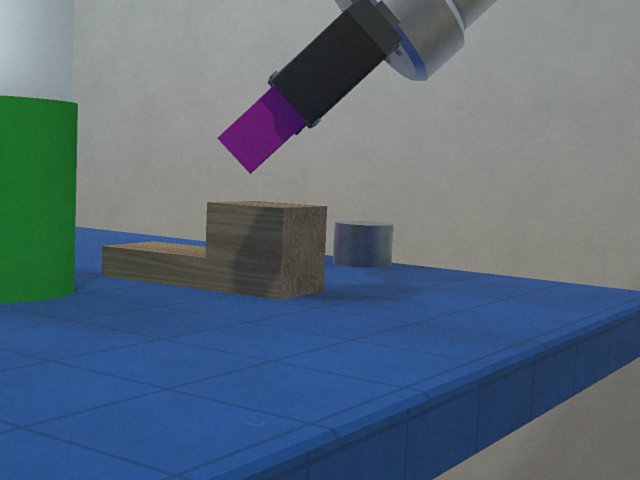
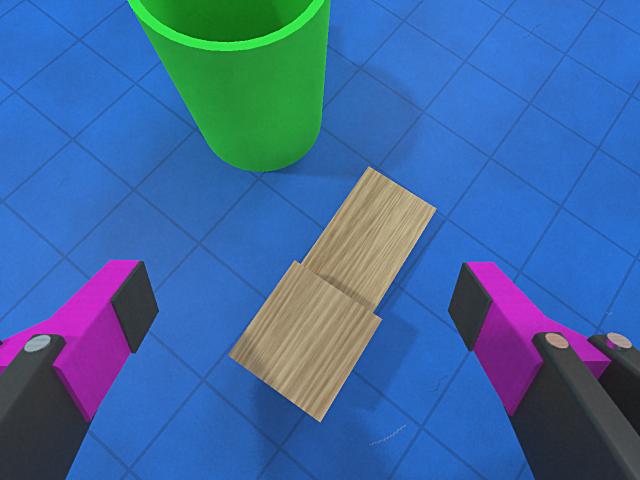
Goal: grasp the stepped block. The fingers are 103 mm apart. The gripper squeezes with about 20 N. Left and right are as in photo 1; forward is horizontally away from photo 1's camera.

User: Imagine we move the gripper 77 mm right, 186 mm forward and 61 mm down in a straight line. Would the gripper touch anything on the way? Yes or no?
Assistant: Yes
